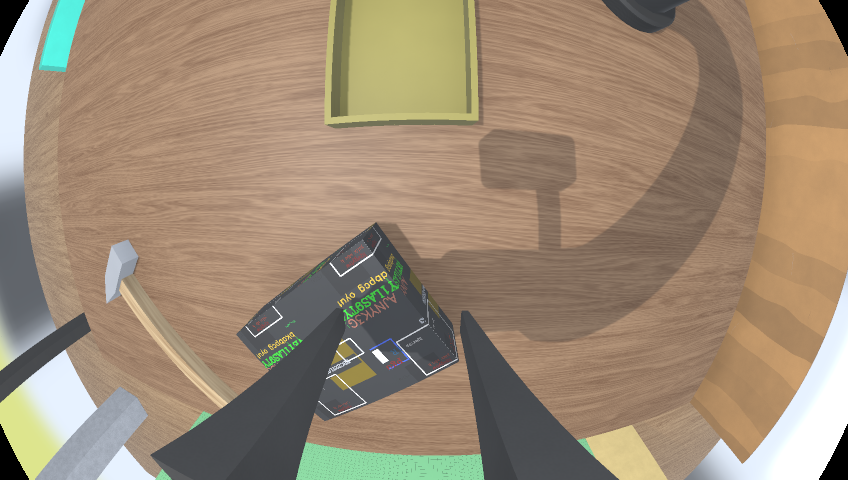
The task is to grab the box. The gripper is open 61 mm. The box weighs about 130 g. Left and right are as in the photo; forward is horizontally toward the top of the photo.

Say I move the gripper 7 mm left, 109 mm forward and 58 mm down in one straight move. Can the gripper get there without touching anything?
No

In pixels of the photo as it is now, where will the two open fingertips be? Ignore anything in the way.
[348, 119] and [442, 117]

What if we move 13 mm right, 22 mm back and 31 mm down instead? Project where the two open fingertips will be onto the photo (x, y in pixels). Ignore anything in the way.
[379, 324] and [473, 324]

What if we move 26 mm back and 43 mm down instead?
[363, 319] and [451, 321]

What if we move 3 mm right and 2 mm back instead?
[350, 322] and [465, 324]

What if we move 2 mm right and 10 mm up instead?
[342, 327] and [466, 330]
